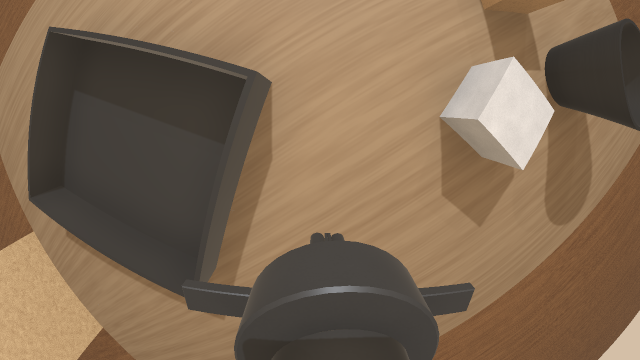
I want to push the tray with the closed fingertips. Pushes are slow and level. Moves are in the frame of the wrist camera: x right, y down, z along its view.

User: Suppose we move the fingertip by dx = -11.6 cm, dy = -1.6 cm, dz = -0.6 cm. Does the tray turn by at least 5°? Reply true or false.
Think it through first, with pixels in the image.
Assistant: The push goes from [327, 240] to [153, 210].
In the image, it goes mostly left.
The center of mass is at [121, 146]. Projected to the push's height, it's at [102, 150].
The push's line passes below the center of mass.
Pushing left, below the center of mass, turns it clockwise.
Answer: true
